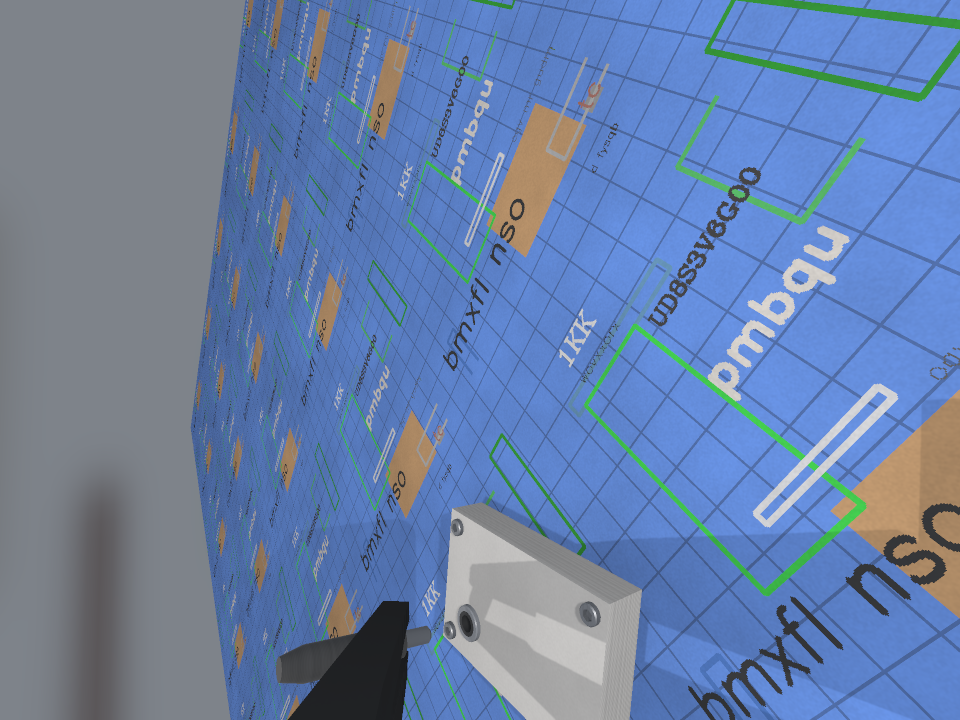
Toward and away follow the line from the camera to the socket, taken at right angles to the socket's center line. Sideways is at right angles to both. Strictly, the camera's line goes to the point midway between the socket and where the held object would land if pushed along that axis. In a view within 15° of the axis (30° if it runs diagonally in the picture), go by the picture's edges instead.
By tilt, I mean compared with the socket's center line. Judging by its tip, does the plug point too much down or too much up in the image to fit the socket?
down
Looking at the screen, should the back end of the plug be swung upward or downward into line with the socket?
downward
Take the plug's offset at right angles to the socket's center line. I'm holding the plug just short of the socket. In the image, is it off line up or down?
up
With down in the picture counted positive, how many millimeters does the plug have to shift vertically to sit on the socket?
1 mm
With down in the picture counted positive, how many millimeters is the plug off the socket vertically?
-1 mm
